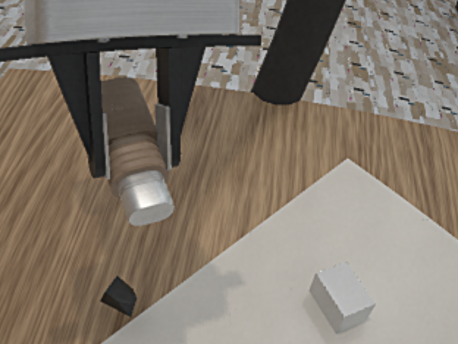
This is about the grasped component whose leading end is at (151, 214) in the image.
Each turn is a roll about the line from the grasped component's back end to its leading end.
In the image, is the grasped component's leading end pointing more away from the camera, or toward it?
toward
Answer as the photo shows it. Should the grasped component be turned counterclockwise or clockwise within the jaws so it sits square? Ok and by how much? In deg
clockwise, 9.1°
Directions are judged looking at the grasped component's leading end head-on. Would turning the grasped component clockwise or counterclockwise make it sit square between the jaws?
clockwise
